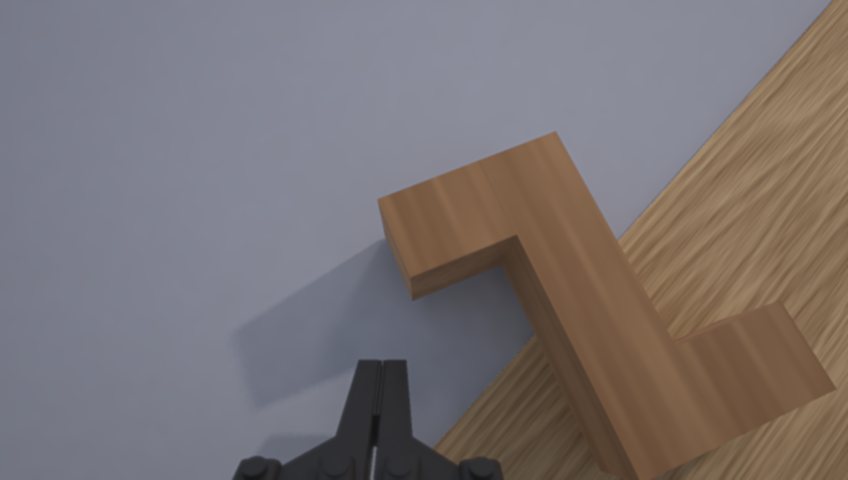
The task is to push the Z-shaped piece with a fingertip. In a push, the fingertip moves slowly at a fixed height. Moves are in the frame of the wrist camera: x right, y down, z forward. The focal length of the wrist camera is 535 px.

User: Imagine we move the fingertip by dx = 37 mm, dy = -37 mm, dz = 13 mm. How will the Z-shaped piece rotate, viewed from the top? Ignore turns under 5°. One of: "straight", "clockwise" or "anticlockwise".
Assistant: clockwise
